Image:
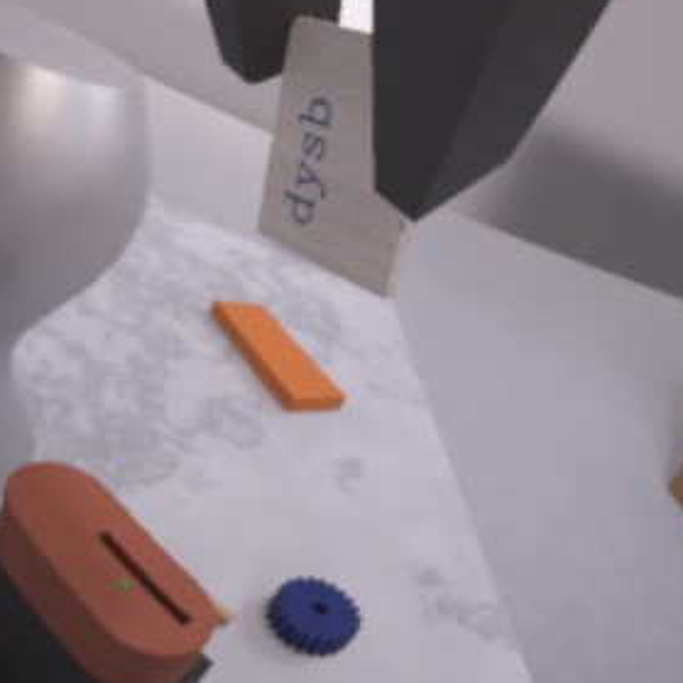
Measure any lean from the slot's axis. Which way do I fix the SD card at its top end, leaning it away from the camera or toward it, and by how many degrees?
Away from the camera, 5°
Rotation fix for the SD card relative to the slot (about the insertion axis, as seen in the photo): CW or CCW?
CCW
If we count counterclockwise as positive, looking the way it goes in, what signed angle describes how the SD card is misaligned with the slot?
-7°
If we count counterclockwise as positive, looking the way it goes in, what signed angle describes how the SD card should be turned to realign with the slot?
7°
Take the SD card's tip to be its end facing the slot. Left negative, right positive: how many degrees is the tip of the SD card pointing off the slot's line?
14°
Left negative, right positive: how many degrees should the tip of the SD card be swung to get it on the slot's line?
-14°
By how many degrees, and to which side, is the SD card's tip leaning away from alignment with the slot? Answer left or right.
14 degrees, right
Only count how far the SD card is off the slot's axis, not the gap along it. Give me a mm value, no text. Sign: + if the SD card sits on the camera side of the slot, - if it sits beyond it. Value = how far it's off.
1.2
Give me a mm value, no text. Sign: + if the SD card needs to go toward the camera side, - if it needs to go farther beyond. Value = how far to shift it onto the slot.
-1.2
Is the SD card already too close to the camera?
Yes
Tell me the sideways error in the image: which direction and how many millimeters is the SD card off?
Right, 2.5 mm
